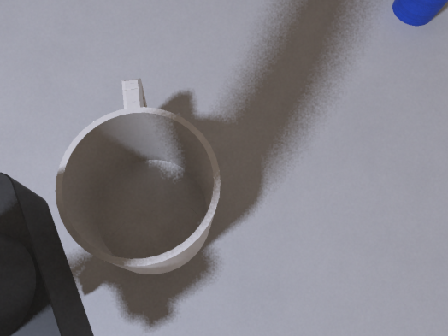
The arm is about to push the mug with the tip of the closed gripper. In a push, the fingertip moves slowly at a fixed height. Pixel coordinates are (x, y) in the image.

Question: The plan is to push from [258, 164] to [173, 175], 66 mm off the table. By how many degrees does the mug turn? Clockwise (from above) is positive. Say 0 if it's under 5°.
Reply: 0
